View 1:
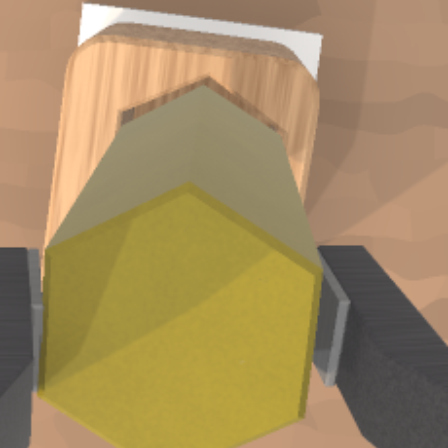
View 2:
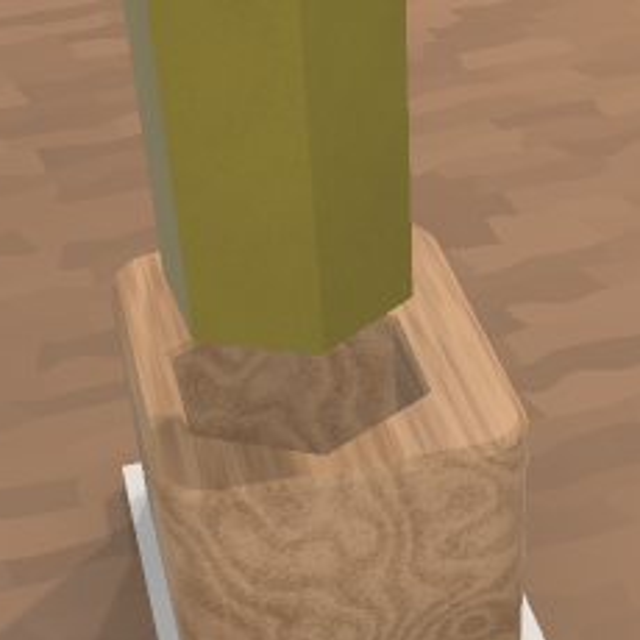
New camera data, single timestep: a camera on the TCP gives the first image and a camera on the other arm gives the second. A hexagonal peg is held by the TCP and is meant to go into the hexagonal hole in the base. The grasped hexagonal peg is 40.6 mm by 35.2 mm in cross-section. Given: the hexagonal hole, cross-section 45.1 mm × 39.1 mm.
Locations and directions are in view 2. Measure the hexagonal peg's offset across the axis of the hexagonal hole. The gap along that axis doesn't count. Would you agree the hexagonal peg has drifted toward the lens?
Yes

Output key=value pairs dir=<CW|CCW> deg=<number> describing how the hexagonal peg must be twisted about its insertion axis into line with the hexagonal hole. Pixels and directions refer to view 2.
dir=CW deg=5

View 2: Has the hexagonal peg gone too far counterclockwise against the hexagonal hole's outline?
Yes

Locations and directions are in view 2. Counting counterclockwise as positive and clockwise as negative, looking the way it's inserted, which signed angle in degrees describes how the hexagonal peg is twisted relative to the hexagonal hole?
5°
